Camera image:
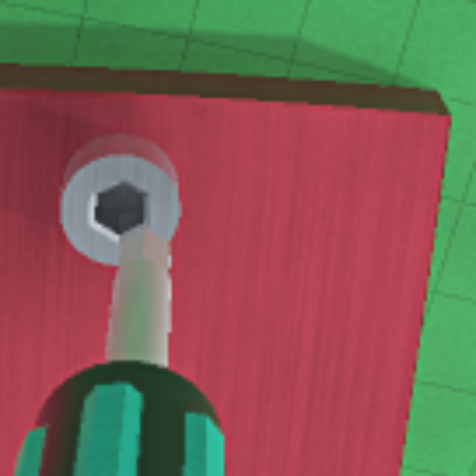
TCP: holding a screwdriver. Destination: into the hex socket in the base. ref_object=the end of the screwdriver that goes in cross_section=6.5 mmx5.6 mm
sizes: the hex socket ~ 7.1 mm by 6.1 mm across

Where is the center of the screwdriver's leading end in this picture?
[145, 253]
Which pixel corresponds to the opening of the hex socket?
[120, 210]
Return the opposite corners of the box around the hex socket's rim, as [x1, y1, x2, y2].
[94, 185, 145, 235]
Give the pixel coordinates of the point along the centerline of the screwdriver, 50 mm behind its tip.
[128, 446]
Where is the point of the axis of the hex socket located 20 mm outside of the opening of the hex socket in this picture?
[120, 270]
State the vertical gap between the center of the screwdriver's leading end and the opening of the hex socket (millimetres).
11.2 mm
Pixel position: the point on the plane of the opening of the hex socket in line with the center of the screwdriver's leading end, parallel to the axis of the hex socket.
[144, 221]
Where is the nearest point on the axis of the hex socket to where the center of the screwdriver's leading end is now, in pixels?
[120, 242]
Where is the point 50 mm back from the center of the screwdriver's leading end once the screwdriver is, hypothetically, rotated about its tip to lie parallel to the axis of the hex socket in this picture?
[153, 447]
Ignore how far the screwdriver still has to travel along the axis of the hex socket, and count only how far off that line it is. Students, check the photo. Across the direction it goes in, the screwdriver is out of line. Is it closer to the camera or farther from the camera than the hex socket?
Farther
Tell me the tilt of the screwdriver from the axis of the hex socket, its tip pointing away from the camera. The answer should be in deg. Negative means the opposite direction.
0.2
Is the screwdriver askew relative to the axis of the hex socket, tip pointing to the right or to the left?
Right
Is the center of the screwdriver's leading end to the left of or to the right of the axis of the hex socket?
Right
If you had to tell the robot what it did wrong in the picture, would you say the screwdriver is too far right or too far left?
I'd say it's too far right.
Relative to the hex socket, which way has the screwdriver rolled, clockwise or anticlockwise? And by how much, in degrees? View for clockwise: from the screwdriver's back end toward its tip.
Anticlockwise, 2.3°
